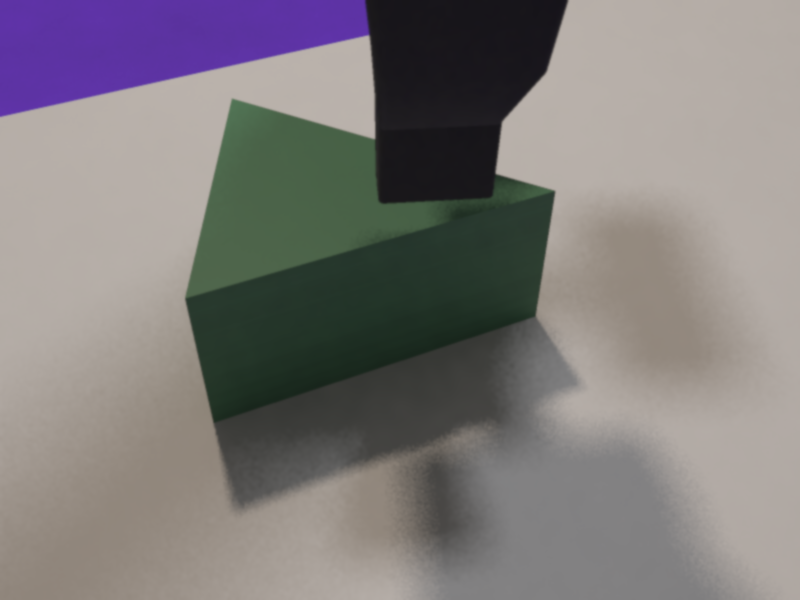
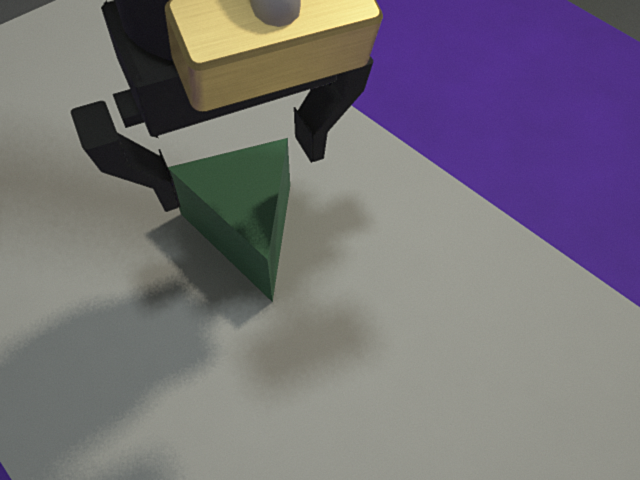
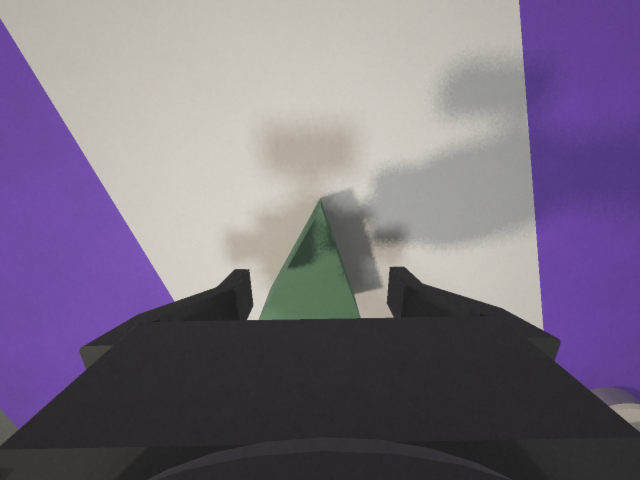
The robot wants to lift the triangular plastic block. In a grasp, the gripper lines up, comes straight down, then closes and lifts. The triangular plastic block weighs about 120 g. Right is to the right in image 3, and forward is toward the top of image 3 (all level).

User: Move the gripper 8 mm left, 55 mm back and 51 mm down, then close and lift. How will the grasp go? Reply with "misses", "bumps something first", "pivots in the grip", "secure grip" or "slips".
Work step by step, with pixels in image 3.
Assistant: Open fingertips: (264, 318) and (352, 317)
Their height above the table: 26 mm
Way in: a finger hits the triangular plastic block at (357, 319).
Answer: bumps something first
